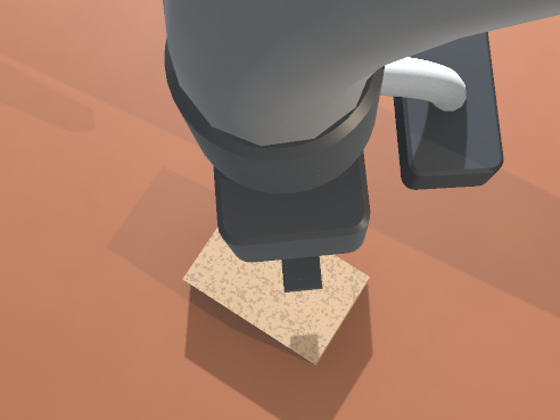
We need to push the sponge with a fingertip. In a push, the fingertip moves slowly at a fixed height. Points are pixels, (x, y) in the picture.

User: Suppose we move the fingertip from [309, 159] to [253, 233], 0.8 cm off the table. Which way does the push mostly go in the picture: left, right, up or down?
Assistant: down

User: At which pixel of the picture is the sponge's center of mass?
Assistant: [277, 280]

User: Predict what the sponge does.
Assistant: It slides, and turns counterclockwise by about 20° (seen from above).
